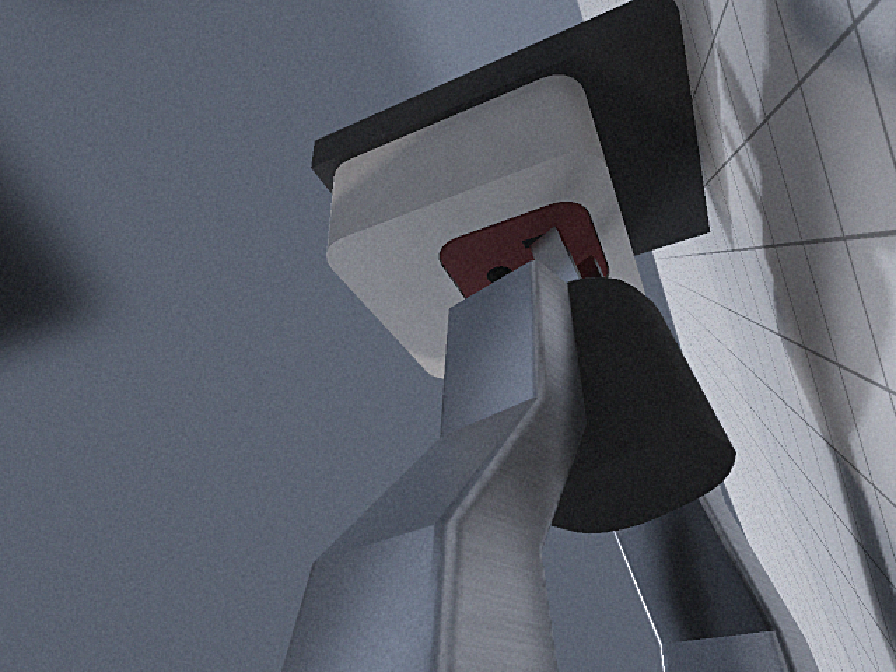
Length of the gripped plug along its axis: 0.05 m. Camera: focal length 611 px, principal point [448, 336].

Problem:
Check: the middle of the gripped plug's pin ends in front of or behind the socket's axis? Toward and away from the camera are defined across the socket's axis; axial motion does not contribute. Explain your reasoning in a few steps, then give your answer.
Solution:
Tip at [542, 266], socket at [526, 266]
Gap along the axis ≈ 2.7 mm
Pushed straight in, it lands at [540, 256]
Its miss has a component of 7.3 px toward the viewer
Scale that way ≈ 3.23 px/mm
Offset = 7.3 / 3.23 = 2.3 mm
Final answer: in front
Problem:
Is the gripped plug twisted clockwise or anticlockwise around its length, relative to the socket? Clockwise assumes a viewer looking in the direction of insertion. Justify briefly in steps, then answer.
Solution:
Across its tip, its midline runs from [512, 289] to [574, 241]
Matched to the socket, that would run from [505, 282] to [580, 248]
So it's rolled about 20° anticlockwise
Final answer: anticlockwise
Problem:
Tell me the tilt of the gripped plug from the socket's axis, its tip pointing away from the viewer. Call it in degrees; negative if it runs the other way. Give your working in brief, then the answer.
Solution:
If it were straight, the gripped plug would be seen about 49° from end-on
It's seen about 48° from end-on
Its back end leans 49 - 48 = 1° toward the viewer, so its tip points away from the viewer
Final answer: 1
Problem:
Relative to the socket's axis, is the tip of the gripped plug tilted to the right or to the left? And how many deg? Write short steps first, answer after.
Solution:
Tip at [542, 266]
30 mm back along its center line: [591, 387]
If it were straight, that would be at [565, 394]
The difference has a component of 26.9 px to the right
At about 5.9 px/mm, that's 26.9 / 5.9 = 4.6 mm
Its back end leans asin(4.6 / 30) = 9° that way, so its tip points to the left
Final answer: 9° left
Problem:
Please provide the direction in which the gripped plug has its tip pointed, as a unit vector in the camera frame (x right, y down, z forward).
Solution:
[-0.19, -0.76, 0.62]
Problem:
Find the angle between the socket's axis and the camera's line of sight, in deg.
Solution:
49
